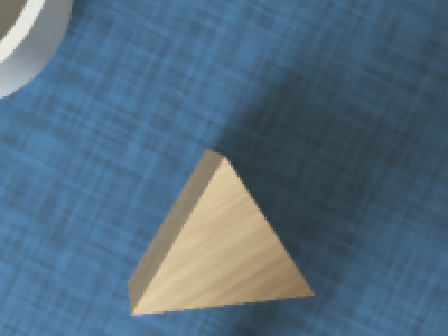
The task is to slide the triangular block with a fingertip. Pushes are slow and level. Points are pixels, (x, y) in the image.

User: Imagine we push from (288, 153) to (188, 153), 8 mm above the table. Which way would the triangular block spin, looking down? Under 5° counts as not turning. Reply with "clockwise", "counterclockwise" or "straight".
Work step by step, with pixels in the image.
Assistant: In the image, it goes mostly left.
The center of mass is at (213, 242). Projected to the push's height, it's at (208, 235).
The push's line passes above the center of mass.
Pushing left, above the center of mass, turns it counterclockwise.
Answer: counterclockwise
